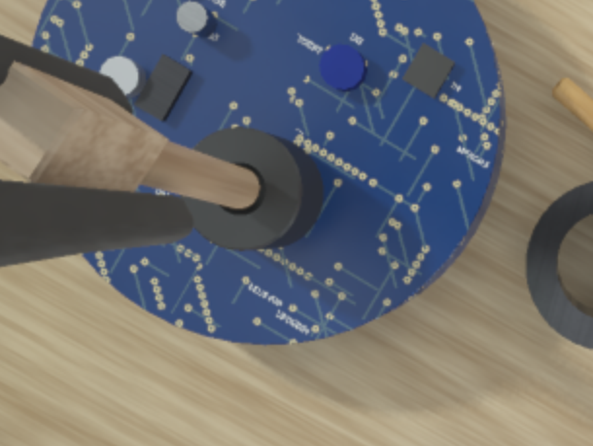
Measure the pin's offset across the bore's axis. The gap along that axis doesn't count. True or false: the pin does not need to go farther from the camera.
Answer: False

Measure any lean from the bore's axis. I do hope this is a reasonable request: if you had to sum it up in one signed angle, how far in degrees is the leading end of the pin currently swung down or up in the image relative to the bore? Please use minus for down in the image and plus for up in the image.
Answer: -6°

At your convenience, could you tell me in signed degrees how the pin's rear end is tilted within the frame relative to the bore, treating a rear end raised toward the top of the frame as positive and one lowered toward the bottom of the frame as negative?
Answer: +6°

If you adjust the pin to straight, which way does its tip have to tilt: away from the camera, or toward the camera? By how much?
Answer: Away from the camera, 5 degrees

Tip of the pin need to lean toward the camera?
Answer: No
